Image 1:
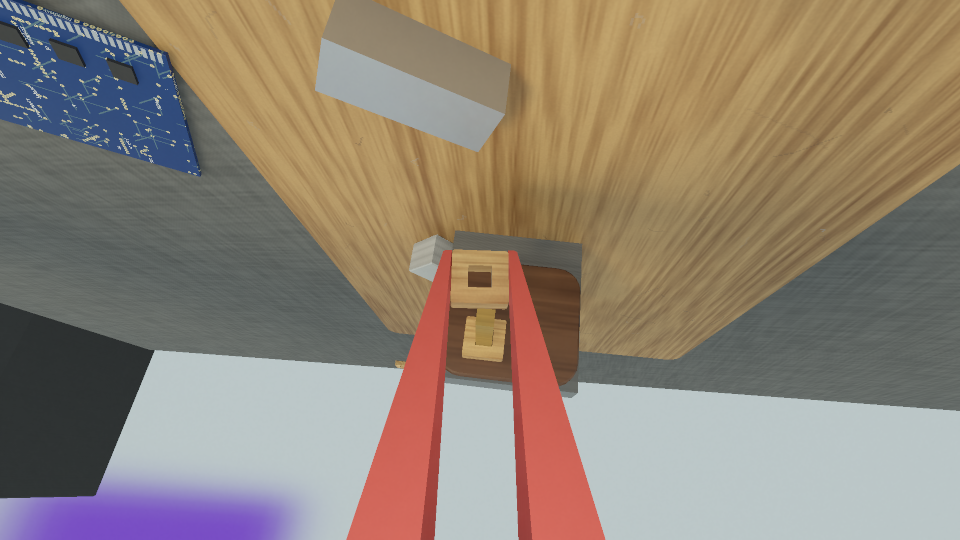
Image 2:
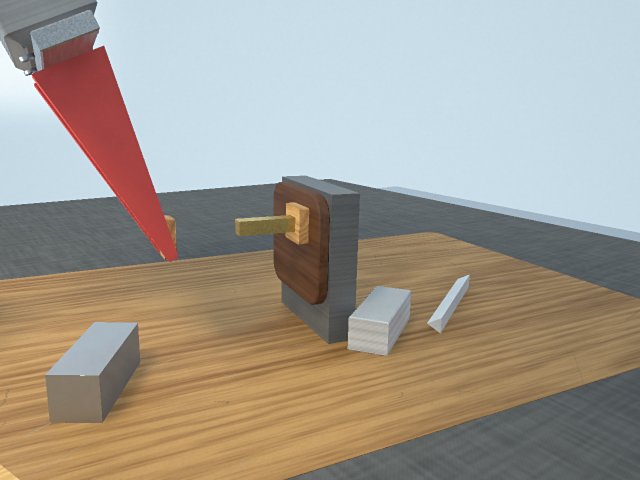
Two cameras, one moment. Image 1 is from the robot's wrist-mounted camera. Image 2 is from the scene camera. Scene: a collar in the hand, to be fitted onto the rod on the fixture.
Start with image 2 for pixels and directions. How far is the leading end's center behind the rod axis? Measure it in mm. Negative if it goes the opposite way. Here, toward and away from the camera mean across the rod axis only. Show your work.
Image 2: leading end at (173, 236), rod at (237, 227)
Image 1: leading end at (479, 282), rod at (485, 317)
Let g be the gap along the axis, d the offset away from image 2's camera, and s the offset downward in image 2
s ≈ 1.7 mm
In image 2 it looks 26.2 mm out along the axis: 0.96 g + 0.28 d = 26.2
In image 1 it looks -2.4 mm across the axis (right is positive): 0.98 d - 0.17 s = -2.4
Solving: g = 27.9 mm, d = -2.2 mm
So: -2.2
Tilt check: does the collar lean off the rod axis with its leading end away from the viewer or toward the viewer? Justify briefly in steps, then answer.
If it were straight, the collar would be seen about 80° from end-on
It's seen about 83° from end-on
Its rear end leans 83 - 80 = 3° away from the viewer, so its leading end points toward the viewer
So: Toward
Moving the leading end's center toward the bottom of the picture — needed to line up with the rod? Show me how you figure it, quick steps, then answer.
Leading end at (173, 236), rod at (237, 227)
Gap along the axis ≈ 27.9 mm
Pushed straight on, it lands at (239, 231)
Its miss has a component of 4.0 px toward the bottom of the picture
Scale that way ≈ 2.31 px/mm
Offset = 4.0 / 2.31 = 1.7 mm
So: No
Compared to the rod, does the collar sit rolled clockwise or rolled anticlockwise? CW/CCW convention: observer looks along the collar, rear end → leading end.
Anticlockwise
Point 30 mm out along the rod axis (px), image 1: (487, 284)
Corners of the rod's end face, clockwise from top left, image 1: (477, 307), (495, 309), (493, 327), (475, 325)
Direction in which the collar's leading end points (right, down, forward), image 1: [-0.06, 0.39, 0.92]
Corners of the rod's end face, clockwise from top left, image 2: (235, 218), (239, 221), (239, 236), (235, 233)
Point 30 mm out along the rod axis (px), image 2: (167, 232)
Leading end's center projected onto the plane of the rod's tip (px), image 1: (478, 313)
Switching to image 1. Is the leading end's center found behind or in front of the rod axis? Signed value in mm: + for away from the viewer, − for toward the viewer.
1.4
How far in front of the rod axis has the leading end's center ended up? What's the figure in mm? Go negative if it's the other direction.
-1.4
